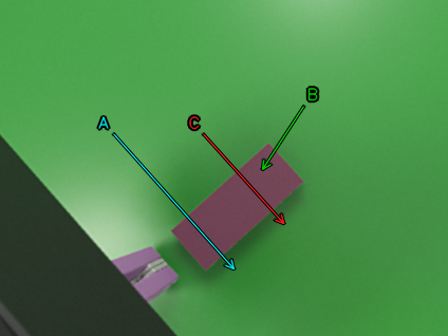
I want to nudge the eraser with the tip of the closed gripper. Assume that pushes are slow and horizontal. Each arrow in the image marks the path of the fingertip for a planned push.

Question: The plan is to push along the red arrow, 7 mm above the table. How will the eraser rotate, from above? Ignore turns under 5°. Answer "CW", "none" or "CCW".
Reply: CW
